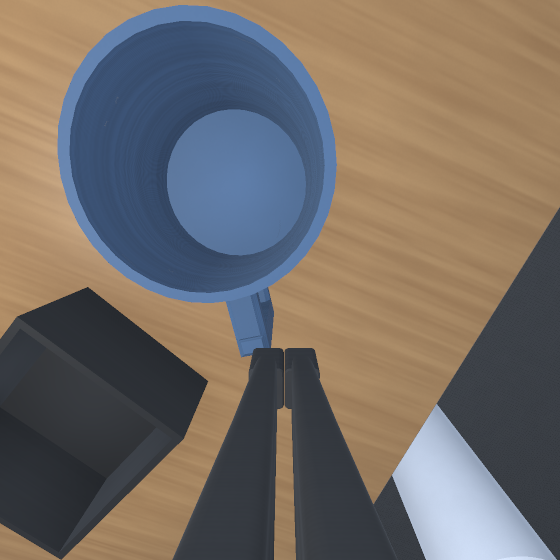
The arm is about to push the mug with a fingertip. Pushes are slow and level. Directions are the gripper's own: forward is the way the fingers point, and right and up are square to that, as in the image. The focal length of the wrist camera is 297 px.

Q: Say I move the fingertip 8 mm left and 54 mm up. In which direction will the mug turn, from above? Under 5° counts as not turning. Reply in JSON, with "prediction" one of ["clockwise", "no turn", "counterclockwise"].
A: {"prediction": "counterclockwise"}
